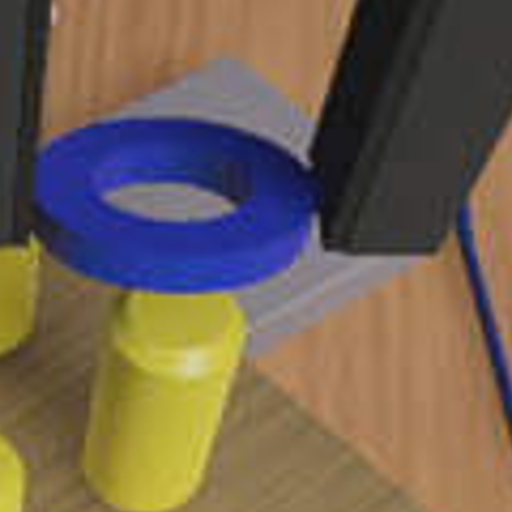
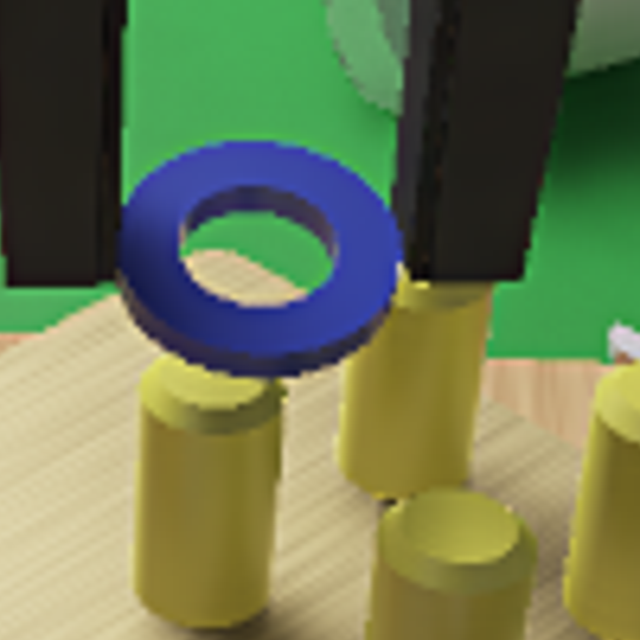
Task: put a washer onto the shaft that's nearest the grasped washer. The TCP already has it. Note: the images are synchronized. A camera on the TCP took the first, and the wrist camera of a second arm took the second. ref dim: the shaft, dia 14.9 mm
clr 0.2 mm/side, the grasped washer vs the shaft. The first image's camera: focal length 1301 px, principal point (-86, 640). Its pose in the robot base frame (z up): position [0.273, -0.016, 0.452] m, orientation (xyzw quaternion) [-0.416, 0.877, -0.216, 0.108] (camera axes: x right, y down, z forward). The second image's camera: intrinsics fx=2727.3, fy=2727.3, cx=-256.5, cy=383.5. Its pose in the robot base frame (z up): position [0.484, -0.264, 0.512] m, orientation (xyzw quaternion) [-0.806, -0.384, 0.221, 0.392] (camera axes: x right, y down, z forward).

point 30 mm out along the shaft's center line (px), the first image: (237, 71)
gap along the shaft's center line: 12.6 mm
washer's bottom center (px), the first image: (166, 220)
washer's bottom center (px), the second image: (254, 271)
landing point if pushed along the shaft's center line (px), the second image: (247, 374)
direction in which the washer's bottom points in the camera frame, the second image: [0.06, 0.61, 0.79]
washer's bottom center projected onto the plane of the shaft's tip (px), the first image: (147, 309)
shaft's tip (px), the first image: (179, 310)

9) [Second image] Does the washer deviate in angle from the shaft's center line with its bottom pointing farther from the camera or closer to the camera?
farther
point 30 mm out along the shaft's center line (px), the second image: (228, 120)
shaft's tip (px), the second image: (213, 374)
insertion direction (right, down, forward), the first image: [0.01, 0.47, 0.88]
